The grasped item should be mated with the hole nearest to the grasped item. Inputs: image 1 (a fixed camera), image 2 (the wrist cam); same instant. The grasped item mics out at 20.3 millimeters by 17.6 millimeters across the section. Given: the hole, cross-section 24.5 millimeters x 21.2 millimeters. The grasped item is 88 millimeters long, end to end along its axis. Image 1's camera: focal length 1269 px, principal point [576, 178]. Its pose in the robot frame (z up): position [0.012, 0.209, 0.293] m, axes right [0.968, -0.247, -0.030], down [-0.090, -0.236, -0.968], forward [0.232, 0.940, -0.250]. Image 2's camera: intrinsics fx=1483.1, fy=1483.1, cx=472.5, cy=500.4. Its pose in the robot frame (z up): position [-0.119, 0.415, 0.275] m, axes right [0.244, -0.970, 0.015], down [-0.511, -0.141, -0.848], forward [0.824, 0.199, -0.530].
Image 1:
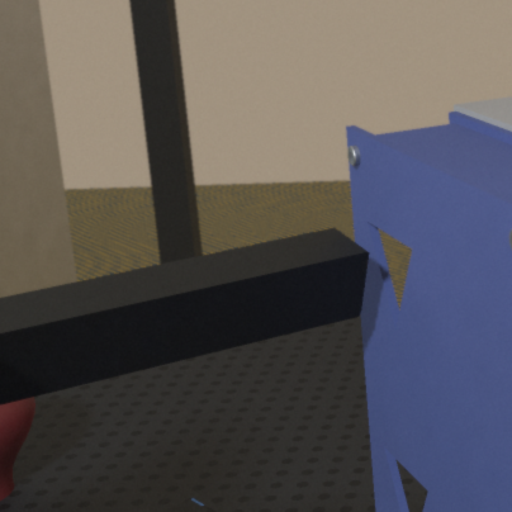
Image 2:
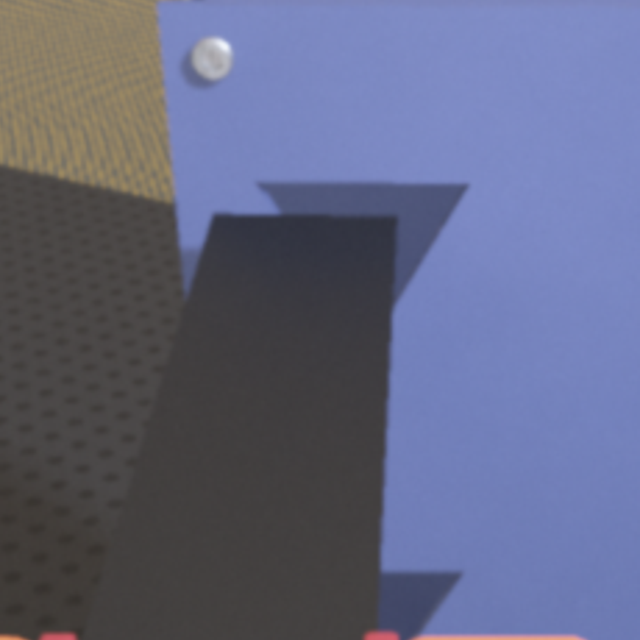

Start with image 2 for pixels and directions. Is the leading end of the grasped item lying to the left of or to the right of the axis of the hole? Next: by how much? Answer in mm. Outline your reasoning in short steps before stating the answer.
Tip at [307, 261], hole at [364, 241]
Gap along the axis ≈ 5.4 mm
Pushed straight in, it lands at [310, 242]
Its miss has a component of 53.4 px to the left
Scale that way ≈ 8.68 px/mm
Offset = 53.4 / 8.68 = 6.2 mm
Answer: Left, 6.2 mm

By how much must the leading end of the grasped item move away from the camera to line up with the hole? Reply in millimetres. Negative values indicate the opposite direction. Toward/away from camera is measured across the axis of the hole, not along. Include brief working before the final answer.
Image 2: tip at [307, 261], hole at [364, 241]
Image 1: tip at [356, 264], hole at [391, 266]
Let g be the gap along the axis, d the offset away from image 2's camera, and s the offset to the right in image 2
s ≈ -6.2 mm
In image 2 it looks 2.7 mm out along the axis: 0.38 g + 0.93 d + 0.04 s = 2.7
In image 1 it looks 7.1 mm out along the axis: 0.94 g + 0.16 d - 0.31 s = 7.1
Solving: g = 5.3 mm, d = 1.0 mm
Answer: -1.0

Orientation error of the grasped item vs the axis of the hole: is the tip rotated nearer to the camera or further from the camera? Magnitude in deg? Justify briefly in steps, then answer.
If it were straight, the grasped item would be seen about 23° from end-on
It's seen about 25° from end-on
Its back end leans 25 - 23 = 2° further from the camera, so its tip points nearer to the camera
Answer: Nearer, 2 degrees
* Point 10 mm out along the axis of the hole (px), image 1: [346, 275]
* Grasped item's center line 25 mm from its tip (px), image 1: [240, 290]
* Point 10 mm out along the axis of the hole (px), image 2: [362, 275]
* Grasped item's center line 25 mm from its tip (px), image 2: [290, 368]
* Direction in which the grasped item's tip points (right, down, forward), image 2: [-0.02, -0.56, 0.83]
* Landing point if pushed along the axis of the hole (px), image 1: [380, 260]

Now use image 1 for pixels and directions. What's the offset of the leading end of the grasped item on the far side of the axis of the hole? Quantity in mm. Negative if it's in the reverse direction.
+6.0

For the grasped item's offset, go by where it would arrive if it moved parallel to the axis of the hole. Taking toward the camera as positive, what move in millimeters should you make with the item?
6.0 mm
